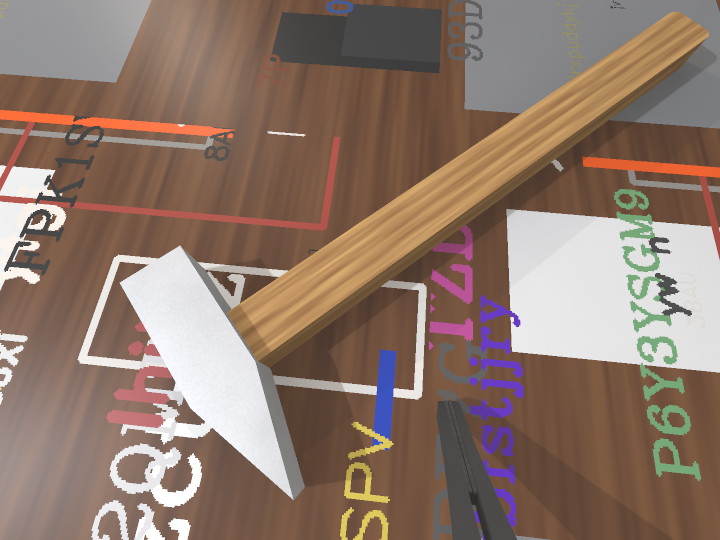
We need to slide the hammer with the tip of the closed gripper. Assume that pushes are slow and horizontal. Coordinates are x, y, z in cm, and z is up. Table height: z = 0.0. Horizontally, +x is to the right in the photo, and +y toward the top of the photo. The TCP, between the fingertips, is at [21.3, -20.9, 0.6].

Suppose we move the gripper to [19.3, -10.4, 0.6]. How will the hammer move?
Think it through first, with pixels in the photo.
The push goes from [446, 406] to [380, 155].
In the photo, it goes mostly up.
The center of mass is at [266, 318]. Projected to the push's height, it's at [269, 321].
The push's line passes right of the center of mass.
Pushing up, right of the center of mass, turns it counterclockwise.
Answer: It slides, and turns counterclockwise by about 25° (seen from above).
